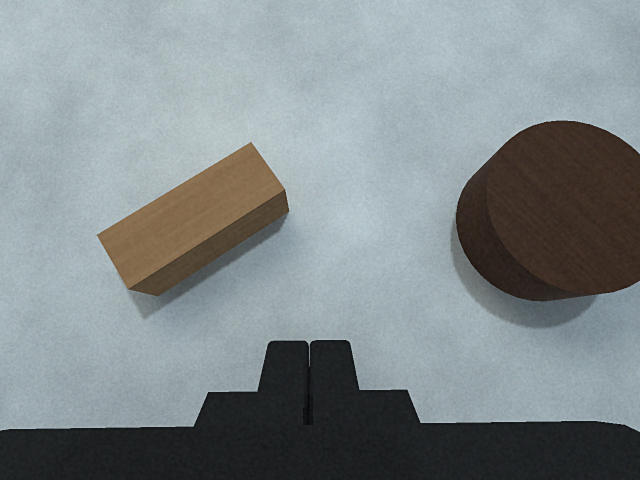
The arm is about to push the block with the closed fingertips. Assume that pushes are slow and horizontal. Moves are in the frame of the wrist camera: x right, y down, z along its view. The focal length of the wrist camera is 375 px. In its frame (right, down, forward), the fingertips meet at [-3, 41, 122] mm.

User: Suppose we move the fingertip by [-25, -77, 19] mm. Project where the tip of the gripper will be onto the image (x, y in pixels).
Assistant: [244, 143]

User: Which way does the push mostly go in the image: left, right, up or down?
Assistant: up

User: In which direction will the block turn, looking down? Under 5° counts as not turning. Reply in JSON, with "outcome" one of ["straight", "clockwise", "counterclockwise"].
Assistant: {"outcome": "counterclockwise"}

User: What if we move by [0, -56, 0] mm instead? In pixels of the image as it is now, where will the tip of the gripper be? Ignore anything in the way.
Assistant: [309, 191]

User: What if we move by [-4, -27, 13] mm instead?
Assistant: [297, 276]
